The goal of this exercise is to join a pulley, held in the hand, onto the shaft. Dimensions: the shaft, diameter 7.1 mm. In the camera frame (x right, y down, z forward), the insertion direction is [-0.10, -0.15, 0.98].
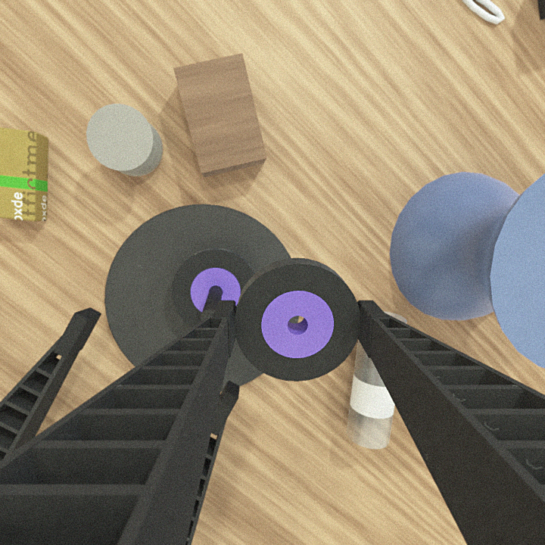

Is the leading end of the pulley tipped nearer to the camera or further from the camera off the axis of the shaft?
Nearer
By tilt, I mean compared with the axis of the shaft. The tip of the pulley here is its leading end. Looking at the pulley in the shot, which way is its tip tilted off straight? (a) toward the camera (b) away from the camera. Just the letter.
a
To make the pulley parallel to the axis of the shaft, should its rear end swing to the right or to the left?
Right
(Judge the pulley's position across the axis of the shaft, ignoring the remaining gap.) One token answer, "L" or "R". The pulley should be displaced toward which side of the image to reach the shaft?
L
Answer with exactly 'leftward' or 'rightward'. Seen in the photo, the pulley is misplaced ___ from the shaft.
rightward
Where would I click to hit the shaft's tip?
[209, 317]
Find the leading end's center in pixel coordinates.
[295, 314]
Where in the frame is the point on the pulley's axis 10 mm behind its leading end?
[297, 324]
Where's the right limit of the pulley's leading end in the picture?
[353, 305]
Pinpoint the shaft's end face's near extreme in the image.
[207, 309]
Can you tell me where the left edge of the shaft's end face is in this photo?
[200, 319]
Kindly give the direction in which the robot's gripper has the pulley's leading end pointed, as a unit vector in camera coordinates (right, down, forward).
[-0.02, -0.26, 0.97]
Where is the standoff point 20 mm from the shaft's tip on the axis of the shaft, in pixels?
[205, 333]
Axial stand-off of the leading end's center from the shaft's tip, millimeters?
6.3 mm
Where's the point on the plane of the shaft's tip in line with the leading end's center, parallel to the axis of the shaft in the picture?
[292, 310]
